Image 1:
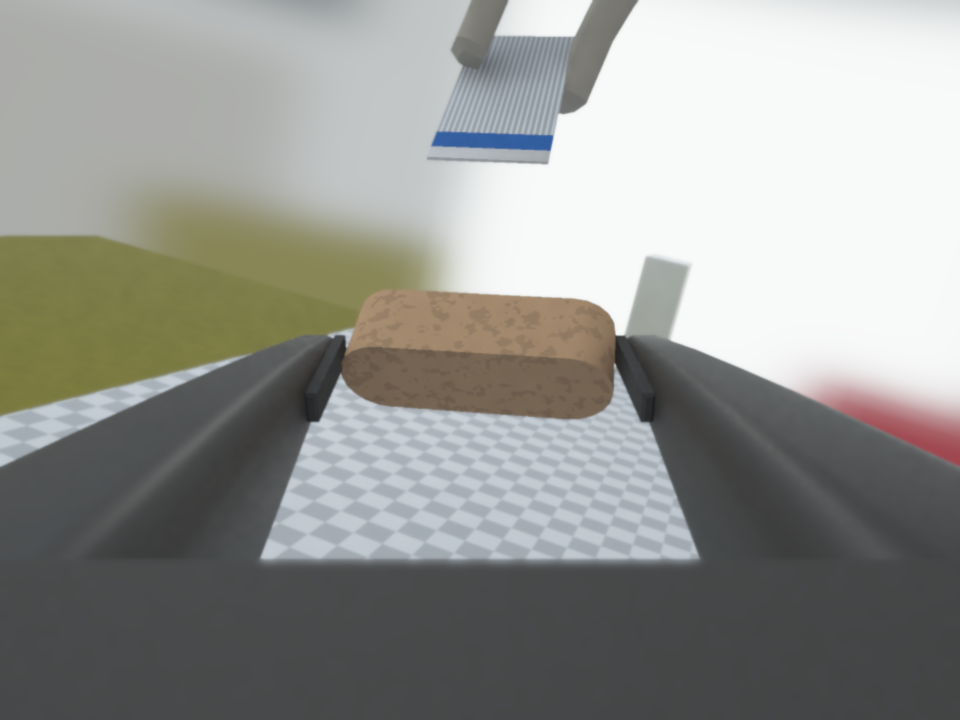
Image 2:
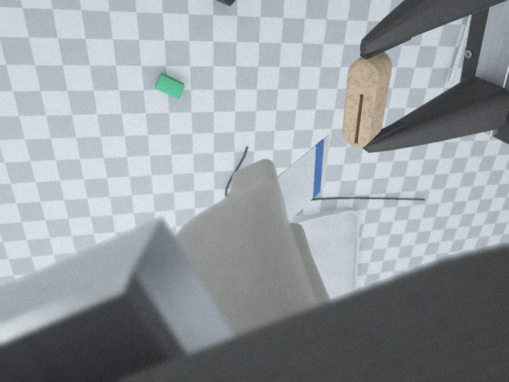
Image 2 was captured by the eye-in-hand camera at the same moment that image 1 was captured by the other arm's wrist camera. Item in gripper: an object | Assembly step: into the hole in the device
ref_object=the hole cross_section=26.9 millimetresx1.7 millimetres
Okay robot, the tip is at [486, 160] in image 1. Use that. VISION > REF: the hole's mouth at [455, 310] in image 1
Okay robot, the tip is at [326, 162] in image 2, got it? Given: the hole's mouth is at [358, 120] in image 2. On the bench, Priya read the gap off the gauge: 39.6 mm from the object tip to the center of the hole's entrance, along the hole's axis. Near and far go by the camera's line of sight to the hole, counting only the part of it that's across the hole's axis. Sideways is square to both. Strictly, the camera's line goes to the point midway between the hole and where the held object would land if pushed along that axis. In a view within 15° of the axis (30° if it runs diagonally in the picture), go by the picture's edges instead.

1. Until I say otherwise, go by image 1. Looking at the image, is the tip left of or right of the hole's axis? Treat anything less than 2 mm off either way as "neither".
neither

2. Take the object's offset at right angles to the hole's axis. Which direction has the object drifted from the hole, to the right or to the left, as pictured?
It has drifted to the left.

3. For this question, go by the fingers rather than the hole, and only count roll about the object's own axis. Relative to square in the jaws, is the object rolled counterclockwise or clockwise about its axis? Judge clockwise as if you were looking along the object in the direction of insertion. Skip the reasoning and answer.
clockwise

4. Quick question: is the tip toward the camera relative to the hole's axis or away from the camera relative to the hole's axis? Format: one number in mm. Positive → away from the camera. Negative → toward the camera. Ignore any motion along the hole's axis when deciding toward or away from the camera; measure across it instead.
-6

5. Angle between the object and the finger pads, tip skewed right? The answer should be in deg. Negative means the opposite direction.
-1

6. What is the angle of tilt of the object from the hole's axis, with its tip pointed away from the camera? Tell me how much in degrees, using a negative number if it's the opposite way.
2

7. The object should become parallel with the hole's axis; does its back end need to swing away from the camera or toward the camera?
away

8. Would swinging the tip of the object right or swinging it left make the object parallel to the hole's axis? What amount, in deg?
right, 1 deg

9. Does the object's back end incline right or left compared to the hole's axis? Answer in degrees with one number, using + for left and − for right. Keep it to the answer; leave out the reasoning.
-1
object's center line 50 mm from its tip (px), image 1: [520, 48]
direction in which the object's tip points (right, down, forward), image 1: [-0.18, 0.74, -0.65]
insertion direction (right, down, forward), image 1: [-0.15, 0.73, -0.67]
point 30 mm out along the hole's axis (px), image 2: [325, 148]
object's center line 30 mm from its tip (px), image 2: [285, 199]
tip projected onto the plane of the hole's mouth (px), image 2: [370, 122]
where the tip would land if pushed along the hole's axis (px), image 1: [454, 284]
